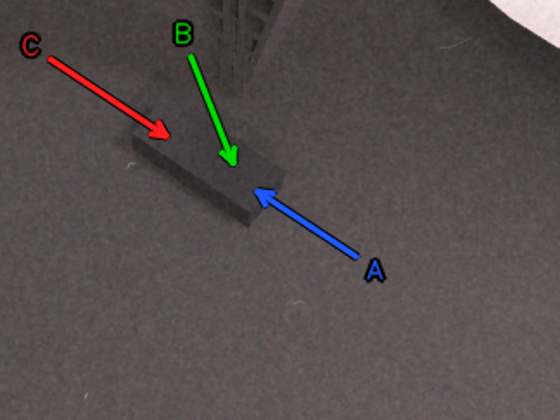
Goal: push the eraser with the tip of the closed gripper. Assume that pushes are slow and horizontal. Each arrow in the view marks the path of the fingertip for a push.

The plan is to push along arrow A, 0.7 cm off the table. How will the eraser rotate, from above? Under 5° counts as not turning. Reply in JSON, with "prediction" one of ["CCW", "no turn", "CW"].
{"prediction": "no turn"}
